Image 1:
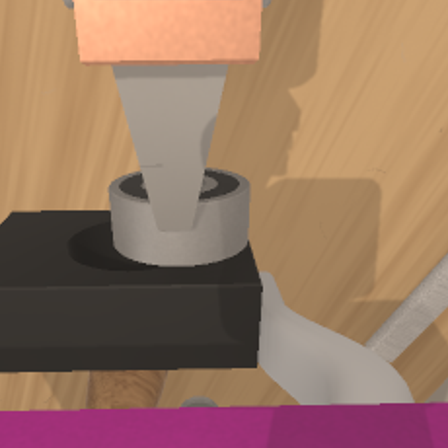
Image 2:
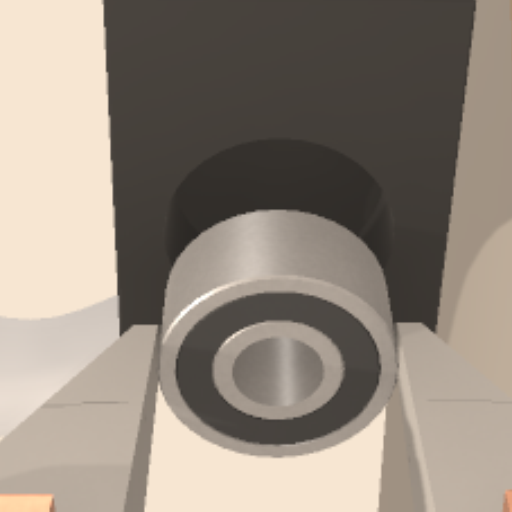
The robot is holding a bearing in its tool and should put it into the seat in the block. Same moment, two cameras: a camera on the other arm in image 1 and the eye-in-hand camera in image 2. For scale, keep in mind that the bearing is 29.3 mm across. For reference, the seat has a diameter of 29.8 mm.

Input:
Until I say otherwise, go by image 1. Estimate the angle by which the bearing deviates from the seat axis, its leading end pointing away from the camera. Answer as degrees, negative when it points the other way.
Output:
-1
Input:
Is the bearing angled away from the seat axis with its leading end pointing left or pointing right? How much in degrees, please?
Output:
0°
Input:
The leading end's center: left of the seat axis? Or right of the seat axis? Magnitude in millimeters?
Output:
10.1 mm right
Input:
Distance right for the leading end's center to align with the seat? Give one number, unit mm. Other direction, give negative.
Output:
-10.1
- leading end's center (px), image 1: (181, 238)
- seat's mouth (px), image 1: (135, 241)
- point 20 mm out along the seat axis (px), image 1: (128, 148)
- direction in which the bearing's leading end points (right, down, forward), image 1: [0.01, 0.88, 0.47]
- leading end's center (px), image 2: (276, 300)
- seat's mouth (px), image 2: (279, 235)
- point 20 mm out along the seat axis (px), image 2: (280, 355)
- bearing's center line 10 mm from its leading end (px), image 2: (277, 358)
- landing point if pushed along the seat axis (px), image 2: (276, 296)
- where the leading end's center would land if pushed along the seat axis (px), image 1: (181, 241)
